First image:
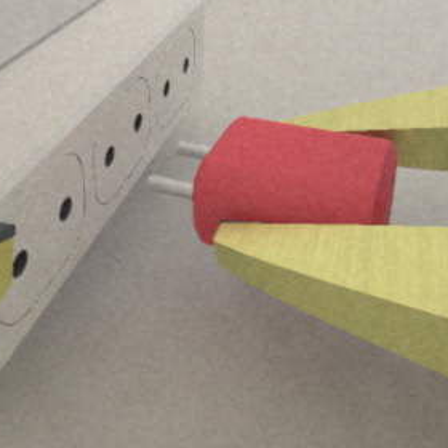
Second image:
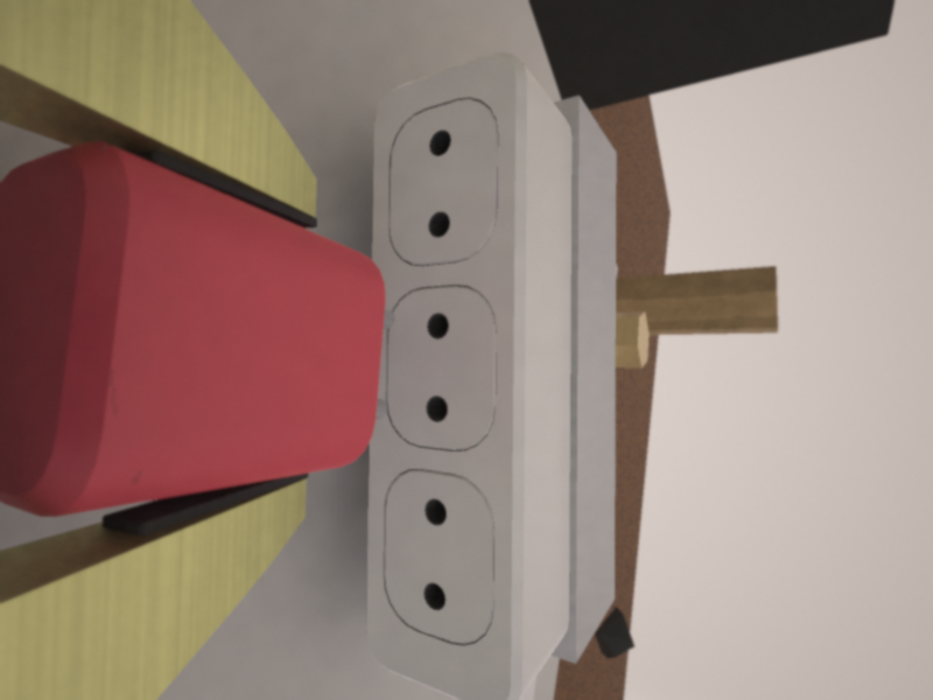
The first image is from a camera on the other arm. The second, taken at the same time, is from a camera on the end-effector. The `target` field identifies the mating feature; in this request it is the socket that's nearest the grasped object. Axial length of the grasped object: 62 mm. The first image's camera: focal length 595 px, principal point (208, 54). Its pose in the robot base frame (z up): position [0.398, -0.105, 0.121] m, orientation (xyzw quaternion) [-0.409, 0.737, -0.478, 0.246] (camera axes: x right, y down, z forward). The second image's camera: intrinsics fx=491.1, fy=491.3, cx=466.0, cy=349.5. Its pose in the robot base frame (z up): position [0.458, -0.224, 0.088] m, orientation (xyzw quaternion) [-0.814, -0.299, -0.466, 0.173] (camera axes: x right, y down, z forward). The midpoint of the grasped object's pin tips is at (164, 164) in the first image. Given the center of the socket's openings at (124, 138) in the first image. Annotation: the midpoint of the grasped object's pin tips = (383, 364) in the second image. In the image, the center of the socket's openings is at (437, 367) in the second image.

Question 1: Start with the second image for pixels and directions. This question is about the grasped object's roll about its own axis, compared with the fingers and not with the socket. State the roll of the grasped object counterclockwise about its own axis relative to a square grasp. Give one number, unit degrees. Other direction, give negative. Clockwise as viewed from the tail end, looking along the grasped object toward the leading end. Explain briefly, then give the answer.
Across its leading end, its midline runs from (379, 418) to (388, 310)
Square in the fingers, that would run from (379, 418) to (388, 310)
So it's rolled about 0°
So: 0
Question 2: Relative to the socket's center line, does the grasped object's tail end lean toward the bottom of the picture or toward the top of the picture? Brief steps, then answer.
Leading end at (383, 364)
50 mm back along its center line: (141, 335)
If it were straight, that would be at (123, 363)
The difference has a component of 28.1 px toward the top of the picture
At about 8.11 px/mm, that's 28.1 / 8.11 = 3.5 mm
Its tail end leans asin(3.5 / 50) = 4° that way, so its leading end points toward the bottom of the picture
So: up
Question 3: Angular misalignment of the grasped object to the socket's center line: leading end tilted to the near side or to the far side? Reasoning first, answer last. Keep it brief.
If it were straight, the grasped object would be seen about 40° from end-on
It's seen about 36° from end-on
Its tail end leans 40 - 36 = 4° to the near side, so its leading end points to the far side
So: far side
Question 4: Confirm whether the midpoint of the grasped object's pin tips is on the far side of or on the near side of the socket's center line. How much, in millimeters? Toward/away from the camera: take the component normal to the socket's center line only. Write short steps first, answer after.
The second image: leading end at (383, 364), socket at (437, 367)
The first image: leading end at (164, 164), socket at (124, 138)
Let g be the gap along the axis, d the offset away from the second image's camera, and s the offset downward in the second image
s ≈ -0.8 mm
In the second image it looks 11.3 mm out along the axis: 0.56 g + 0.83 d + 0.01 s = 11.3
In the first image it looks 12.6 mm out along the axis: 0.93 g + 0.22 d + 0.3 s = 12.6
Solving: g = 12.6 mm, d = 5.1 mm
So: far side, 5.1 mm
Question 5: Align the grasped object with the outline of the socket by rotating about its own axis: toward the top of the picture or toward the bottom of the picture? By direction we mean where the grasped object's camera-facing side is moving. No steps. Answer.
up
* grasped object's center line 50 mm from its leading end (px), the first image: (339, 199)
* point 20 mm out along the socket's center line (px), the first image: (189, 152)
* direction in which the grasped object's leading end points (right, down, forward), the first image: [-0.93, -0.12, 0.36]
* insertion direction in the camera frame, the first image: [-0.95, -0.16, 0.27]
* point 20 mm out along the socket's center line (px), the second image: (380, 367)
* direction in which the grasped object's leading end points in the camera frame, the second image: [0.44, 0.10, 0.89]
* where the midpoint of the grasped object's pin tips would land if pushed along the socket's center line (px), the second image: (418, 364)
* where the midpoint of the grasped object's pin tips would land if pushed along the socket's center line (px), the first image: (124, 155)
